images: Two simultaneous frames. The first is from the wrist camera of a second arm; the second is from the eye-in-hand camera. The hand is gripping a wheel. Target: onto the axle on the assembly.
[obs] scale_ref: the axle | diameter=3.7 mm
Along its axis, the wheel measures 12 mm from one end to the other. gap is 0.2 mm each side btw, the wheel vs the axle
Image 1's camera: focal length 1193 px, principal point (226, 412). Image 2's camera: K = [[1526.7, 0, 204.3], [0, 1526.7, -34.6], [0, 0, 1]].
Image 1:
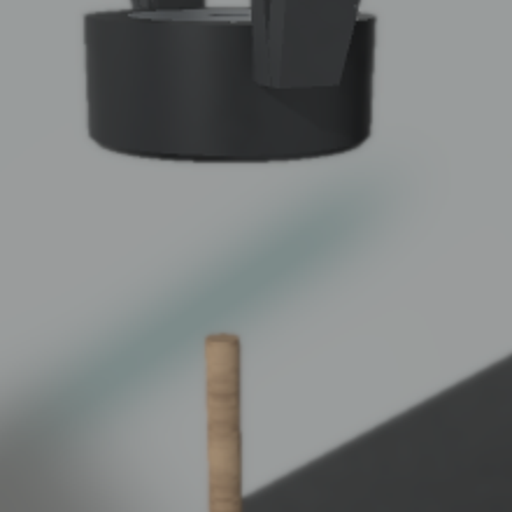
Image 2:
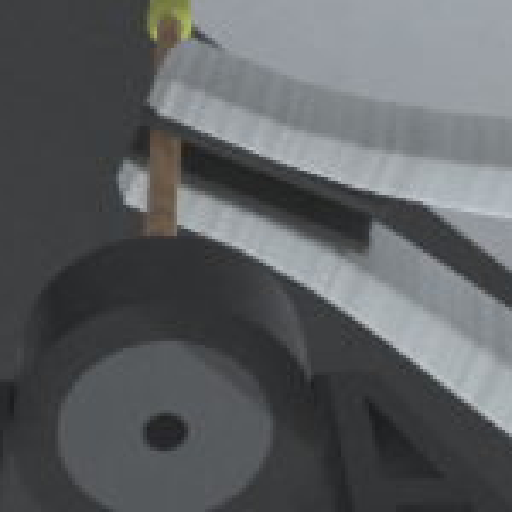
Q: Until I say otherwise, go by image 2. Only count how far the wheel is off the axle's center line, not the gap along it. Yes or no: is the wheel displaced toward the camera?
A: Yes
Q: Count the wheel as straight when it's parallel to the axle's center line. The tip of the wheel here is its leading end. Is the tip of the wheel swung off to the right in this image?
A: No.
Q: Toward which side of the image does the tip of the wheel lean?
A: Left
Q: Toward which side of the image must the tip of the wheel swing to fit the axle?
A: Right
